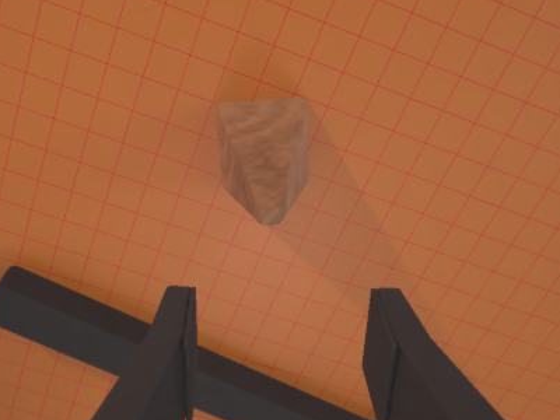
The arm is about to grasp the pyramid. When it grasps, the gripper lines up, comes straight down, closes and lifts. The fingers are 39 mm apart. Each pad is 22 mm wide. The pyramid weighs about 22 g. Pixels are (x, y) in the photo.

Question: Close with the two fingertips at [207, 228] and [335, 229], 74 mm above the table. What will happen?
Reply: The fingers miss it, and close on air.
